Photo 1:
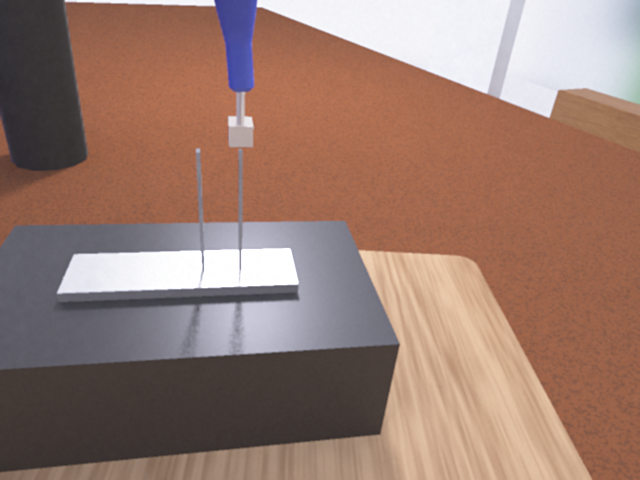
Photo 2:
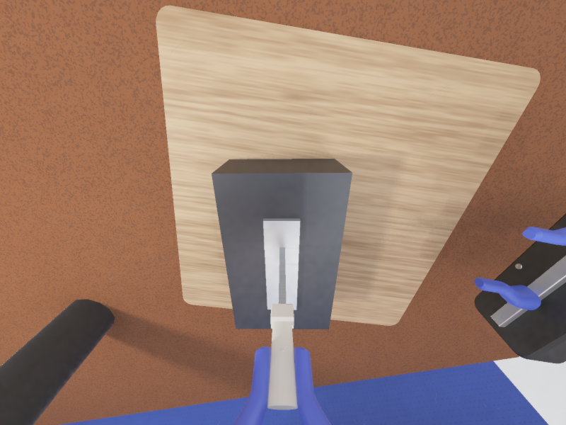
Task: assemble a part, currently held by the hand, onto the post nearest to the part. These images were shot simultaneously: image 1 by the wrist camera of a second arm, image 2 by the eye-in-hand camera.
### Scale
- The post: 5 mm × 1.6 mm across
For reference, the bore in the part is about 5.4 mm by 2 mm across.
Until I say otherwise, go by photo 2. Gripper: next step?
It's lined up and straight, so push it straight on.
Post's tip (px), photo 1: (240, 150)
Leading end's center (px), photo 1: (240, 142)
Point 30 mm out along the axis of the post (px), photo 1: (240, 82)
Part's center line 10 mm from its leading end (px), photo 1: (240, 119)
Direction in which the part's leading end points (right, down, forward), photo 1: [-0.08, 0.86, 0.51]
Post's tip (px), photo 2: (282, 304)
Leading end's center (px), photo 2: (282, 309)
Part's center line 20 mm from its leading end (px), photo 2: (282, 340)
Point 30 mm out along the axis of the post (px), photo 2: (282, 352)
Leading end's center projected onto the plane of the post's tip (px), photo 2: (282, 303)
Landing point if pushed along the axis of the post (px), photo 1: (240, 150)
